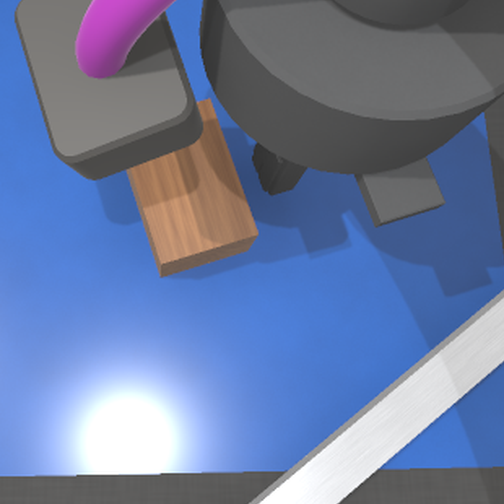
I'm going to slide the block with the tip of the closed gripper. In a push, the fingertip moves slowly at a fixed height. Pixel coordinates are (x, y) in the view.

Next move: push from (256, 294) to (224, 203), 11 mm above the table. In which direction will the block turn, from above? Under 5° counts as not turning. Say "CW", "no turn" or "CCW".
CCW
